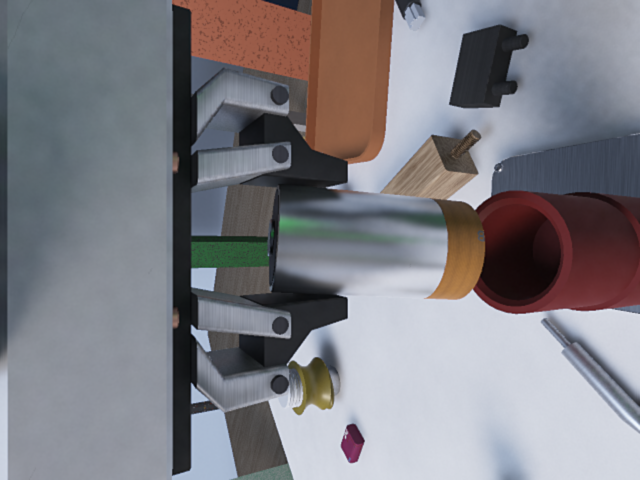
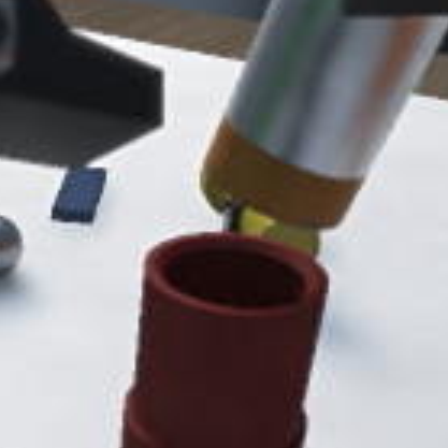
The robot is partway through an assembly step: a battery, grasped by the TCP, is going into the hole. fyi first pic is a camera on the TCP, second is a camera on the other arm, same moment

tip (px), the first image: [455, 250]
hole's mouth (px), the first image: [508, 251]
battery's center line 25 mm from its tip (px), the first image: [384, 245]
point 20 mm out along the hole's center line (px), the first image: [466, 252]
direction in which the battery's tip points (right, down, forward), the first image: [0.98, 0.07, 0.19]
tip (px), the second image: [272, 190]
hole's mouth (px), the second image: [236, 270]
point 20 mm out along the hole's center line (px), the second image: [248, 186]
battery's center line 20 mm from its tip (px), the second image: [314, 103]
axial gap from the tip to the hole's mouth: 19.5 mm
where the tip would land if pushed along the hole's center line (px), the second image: [259, 272]
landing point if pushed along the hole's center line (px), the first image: [495, 250]
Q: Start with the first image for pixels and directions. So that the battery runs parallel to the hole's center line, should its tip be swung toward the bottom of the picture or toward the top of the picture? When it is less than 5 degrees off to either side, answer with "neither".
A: neither
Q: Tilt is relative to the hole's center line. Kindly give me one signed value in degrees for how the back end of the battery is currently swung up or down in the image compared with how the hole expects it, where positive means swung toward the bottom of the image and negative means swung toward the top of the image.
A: -4°
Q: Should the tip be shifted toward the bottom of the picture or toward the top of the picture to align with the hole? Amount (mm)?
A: 0.7 mm down
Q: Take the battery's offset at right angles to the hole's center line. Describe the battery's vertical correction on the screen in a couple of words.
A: Move it down
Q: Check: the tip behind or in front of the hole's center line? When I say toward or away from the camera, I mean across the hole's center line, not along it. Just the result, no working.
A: behind
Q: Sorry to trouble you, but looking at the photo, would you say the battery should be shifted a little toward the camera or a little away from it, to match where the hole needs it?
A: toward
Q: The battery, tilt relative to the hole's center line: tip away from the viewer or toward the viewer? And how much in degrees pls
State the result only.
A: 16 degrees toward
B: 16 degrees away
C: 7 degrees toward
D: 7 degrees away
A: A
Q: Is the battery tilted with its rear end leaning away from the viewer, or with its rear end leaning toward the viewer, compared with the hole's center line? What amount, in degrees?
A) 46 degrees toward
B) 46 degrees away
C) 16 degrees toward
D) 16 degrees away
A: D
